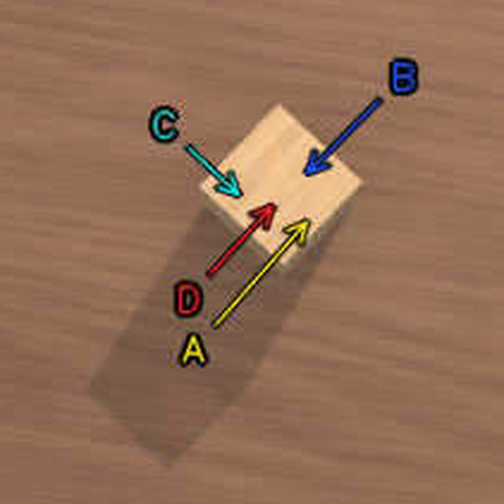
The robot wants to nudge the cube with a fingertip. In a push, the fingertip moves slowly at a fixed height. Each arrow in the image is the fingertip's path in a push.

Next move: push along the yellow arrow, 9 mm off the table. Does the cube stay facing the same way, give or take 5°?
No.
